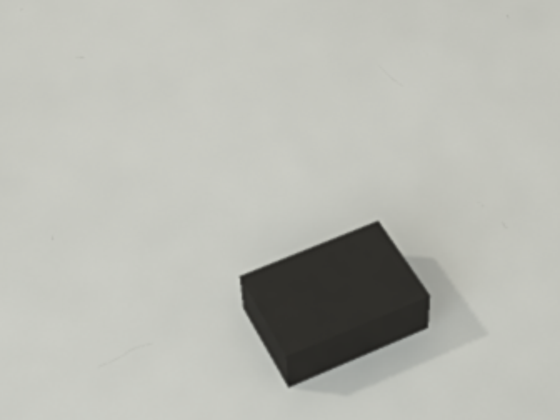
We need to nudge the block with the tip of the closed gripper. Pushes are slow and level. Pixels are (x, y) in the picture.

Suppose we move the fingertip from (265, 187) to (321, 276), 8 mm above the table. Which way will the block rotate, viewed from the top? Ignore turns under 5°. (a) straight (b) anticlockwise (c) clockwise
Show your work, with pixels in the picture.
In the picture, it goes mostly down.
The center of mass is at (334, 302).
The push's line passes through the center of mass.
Pushing down, through the center of mass, slides it with almost no turn.
Answer: a
